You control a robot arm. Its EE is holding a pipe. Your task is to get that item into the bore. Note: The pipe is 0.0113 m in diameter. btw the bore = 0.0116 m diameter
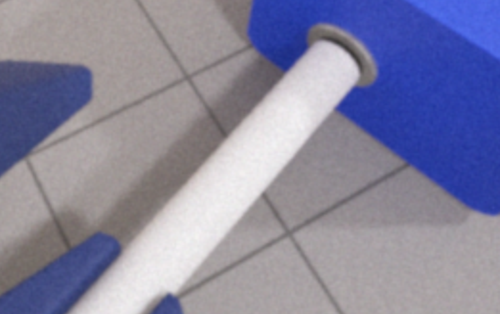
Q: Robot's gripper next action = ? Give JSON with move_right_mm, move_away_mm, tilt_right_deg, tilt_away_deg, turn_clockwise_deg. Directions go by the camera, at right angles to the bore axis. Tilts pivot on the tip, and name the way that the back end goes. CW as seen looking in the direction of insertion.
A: {"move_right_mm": 0.0, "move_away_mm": 0.1, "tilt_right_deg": 0, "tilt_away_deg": 0, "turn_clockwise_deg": 0}
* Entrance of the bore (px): [339, 57]
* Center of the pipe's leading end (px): [335, 62]
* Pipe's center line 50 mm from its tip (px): [177, 239]
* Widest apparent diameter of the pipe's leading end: 56 px
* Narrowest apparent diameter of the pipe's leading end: 27 px
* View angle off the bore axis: 59°
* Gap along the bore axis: 2 mm
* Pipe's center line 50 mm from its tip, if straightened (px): [177, 239]
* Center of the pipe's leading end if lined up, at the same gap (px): [335, 62]
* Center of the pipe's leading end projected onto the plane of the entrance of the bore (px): [339, 57]
